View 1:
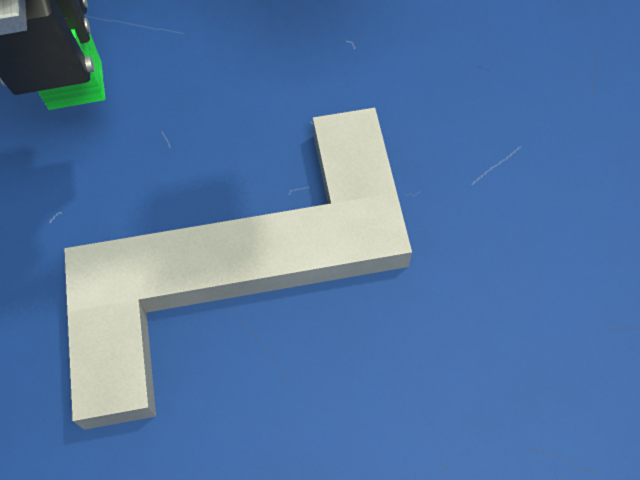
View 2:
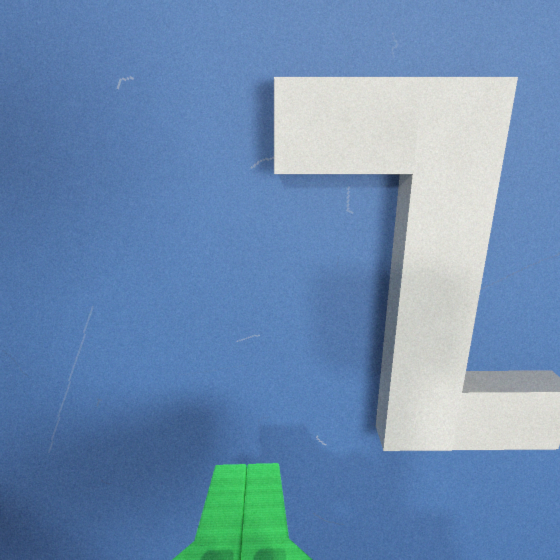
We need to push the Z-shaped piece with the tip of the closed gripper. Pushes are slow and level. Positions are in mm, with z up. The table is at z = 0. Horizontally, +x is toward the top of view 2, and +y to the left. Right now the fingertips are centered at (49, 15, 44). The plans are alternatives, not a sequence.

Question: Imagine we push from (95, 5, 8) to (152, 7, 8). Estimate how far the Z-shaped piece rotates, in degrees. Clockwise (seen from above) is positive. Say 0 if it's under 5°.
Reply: 13

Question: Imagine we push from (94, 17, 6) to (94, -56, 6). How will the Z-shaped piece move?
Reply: It slides along with almost no turn.

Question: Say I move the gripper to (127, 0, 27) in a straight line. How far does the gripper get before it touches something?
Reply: All the way

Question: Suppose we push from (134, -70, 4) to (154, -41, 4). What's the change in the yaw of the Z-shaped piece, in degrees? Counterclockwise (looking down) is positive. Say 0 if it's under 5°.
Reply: 15

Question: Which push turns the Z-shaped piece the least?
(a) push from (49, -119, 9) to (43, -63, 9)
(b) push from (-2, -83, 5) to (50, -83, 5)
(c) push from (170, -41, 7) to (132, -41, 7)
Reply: (c)

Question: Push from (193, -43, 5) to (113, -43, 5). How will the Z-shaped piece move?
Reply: It slides along with almost no turn.

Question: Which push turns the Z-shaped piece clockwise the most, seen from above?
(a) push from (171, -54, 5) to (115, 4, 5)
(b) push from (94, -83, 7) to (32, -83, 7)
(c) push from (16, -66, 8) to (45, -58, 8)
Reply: (b)

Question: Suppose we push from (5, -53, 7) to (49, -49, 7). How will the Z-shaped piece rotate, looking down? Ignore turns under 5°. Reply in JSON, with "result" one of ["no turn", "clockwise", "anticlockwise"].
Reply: {"result": "no turn"}

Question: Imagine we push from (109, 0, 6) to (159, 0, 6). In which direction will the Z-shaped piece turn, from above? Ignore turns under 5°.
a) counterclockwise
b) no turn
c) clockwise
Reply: c

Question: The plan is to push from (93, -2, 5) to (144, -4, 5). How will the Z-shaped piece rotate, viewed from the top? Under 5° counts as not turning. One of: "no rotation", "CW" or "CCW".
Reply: CW

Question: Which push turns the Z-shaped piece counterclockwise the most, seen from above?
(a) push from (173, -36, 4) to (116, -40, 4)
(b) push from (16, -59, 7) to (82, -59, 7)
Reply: (b)
